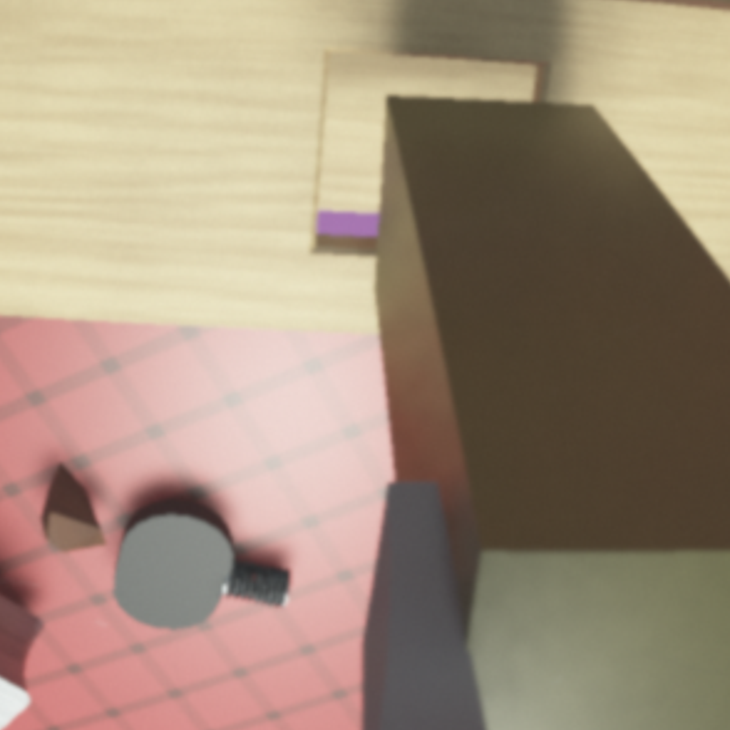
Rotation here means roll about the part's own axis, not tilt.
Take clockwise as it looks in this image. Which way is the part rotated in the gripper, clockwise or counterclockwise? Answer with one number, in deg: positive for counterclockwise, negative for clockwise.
2
